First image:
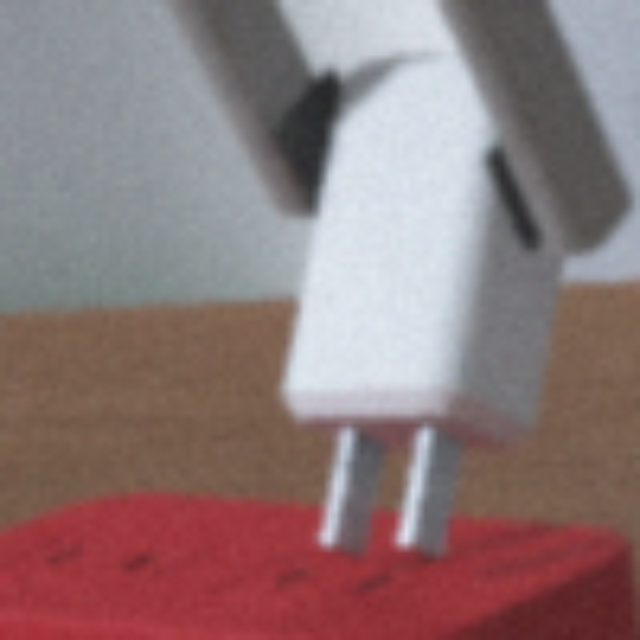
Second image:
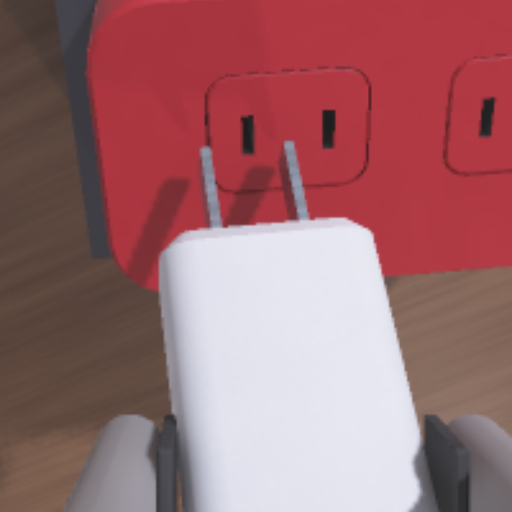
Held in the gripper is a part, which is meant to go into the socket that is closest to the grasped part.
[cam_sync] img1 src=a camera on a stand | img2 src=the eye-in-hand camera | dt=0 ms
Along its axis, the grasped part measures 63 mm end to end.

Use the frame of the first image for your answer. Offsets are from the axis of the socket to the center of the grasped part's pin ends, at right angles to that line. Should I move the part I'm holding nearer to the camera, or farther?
I should move it farther.

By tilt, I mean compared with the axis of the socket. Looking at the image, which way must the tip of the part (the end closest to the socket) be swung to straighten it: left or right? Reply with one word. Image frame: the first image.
right

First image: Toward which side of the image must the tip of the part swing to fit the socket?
Right

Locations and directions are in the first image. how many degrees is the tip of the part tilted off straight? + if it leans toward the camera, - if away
+28°

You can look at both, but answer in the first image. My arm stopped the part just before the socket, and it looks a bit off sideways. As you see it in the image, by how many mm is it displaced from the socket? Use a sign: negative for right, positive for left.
-6 mm

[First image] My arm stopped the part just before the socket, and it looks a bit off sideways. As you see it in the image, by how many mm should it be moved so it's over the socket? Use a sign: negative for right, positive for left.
+6 mm
